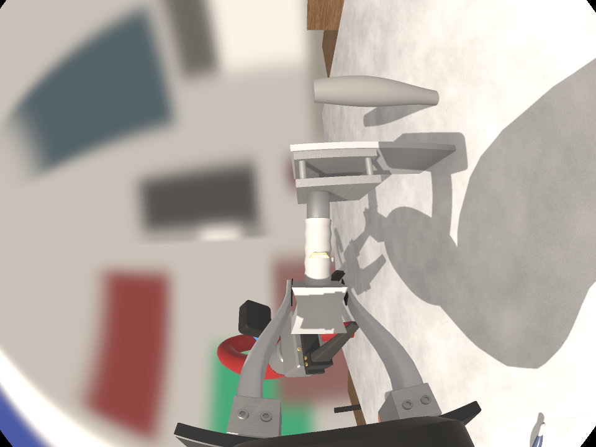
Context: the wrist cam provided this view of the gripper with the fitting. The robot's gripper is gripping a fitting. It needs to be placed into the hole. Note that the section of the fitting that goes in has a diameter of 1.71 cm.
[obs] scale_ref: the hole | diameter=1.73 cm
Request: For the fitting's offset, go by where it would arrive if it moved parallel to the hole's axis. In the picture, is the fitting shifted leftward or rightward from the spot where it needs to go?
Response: It's shifted leftward.
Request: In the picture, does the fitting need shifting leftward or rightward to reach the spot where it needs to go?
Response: It needs shifting rightward.
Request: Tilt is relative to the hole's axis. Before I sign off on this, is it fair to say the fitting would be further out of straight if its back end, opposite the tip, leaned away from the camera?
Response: No
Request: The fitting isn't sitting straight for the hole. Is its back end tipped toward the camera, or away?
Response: Toward
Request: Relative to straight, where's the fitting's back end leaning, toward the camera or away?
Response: It's leaning toward the camera.
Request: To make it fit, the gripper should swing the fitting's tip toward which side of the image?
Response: Left
